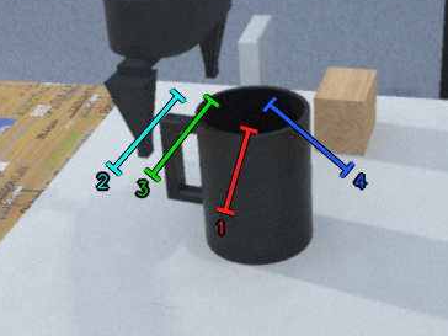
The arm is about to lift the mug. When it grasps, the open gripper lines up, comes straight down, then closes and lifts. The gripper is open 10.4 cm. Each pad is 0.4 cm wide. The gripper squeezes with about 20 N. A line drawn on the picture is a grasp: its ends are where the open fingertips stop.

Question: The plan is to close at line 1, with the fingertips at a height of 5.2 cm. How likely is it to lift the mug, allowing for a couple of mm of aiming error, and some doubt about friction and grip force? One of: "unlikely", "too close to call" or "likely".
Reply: likely
